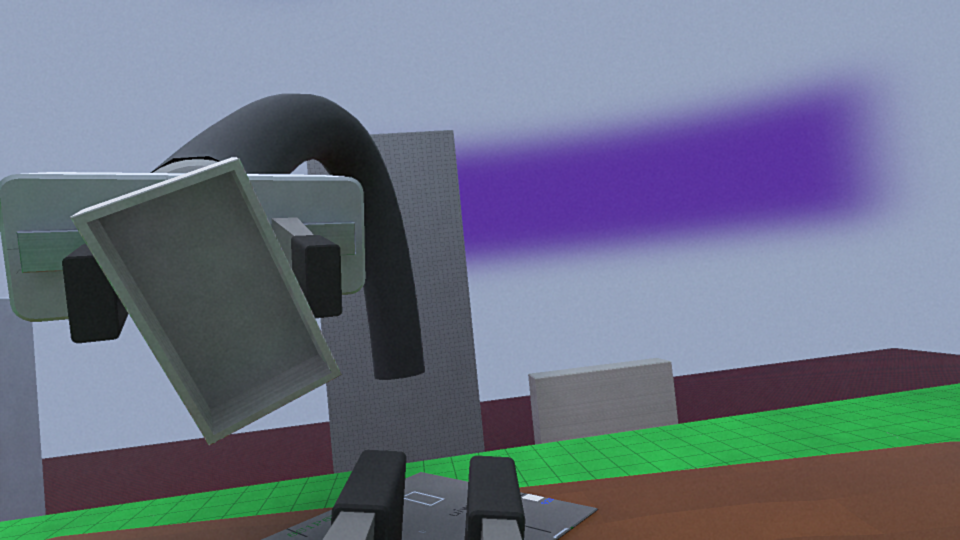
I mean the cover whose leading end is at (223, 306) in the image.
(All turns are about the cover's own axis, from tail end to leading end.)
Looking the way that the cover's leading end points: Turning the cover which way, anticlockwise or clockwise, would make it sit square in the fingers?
anticlockwise
